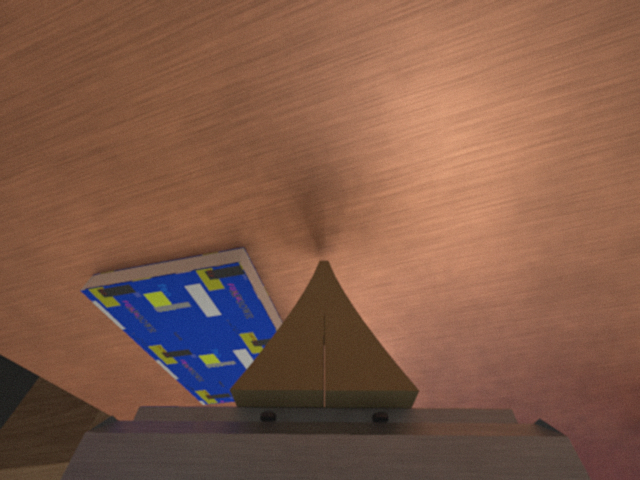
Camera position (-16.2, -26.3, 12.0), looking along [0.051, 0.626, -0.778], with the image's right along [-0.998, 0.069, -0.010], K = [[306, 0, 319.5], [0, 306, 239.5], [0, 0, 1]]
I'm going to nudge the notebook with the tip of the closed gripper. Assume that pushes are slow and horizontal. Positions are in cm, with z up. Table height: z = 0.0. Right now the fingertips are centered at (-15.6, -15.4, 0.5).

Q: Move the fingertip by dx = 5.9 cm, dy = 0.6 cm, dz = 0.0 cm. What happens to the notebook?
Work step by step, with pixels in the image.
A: The push goes from (323, 263) to (214, 276).
In the image, it goes mostly left.
The center of mass is at (219, 343).
The push's line passes above the center of mass.
Pushing left, above the center of mass, turns it counterclockwise.
Answer: It slides, and turns counterclockwise by about 15° (seen from above).

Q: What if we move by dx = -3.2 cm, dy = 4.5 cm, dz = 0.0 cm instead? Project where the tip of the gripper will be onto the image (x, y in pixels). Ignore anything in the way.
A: (380, 315)
